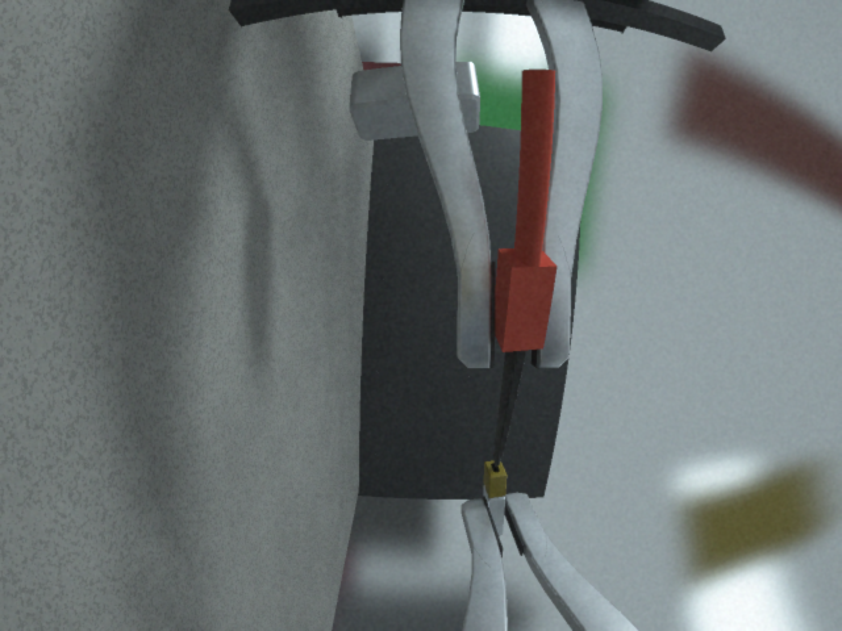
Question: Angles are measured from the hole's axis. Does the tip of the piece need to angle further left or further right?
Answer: Further right

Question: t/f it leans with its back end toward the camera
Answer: true

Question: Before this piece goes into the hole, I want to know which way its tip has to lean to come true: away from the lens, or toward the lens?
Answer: Toward the lens

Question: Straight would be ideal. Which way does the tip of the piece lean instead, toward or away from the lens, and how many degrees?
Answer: Away from the lens, 16.7°
